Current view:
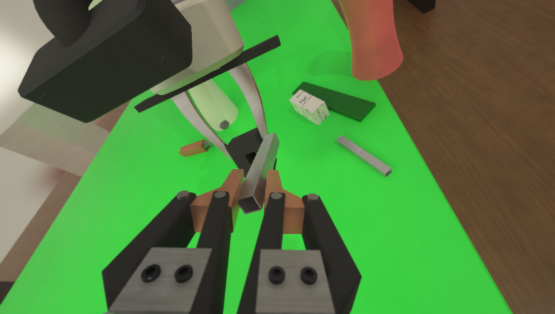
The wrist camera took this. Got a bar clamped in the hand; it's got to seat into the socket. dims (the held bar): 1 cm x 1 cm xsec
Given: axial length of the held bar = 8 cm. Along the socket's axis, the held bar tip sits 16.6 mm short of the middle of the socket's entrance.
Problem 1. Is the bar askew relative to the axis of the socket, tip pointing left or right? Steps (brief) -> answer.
Tip at (272, 139)
50 mm back along its center line: (260, 171)
If it were straight, that would be at (264, 170)
The difference has a component of 3.0 px left
At about 1.65 px/mm, that's 3.0 / 1.65 = 1.8 mm
Its rear end leans asin(1.8 / 50) = 2° that way, so its tip points right
Answer: Right
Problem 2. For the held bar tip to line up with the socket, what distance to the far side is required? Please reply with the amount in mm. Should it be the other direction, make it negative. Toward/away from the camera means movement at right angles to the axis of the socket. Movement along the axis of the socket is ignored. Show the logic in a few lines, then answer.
Tip at (272, 139), socket at (252, 158)
Gap along the axis ≈ 16.6 mm
Pushed straight in, it lands at (274, 132)
Its miss has a component of 31.3 px to the near side
Scale that way ≈ 0.97 px/mm
Offset = 31.3 / 0.97 = 32.3 mm
Answer: 32.3
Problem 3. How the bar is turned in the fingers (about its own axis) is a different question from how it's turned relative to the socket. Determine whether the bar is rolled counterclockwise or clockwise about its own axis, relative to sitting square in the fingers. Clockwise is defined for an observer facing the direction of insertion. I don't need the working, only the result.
Counterclockwise
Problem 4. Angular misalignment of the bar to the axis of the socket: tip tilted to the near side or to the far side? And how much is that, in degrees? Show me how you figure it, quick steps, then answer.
If it were straight, the bar would be seen about 22° from end-on
It's seen about 24° from end-on
Its rear end leans 24 - 22 = 2° to the far side, so its tip points to the near side
Answer: 2° to the near side
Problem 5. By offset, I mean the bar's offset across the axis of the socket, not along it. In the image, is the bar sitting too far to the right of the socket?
Yes
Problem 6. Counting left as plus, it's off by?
-11.3 mm
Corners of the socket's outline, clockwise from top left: (244, 155), (254, 151), (260, 160), (250, 164)
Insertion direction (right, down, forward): [0.07, -0.45, 0.89]
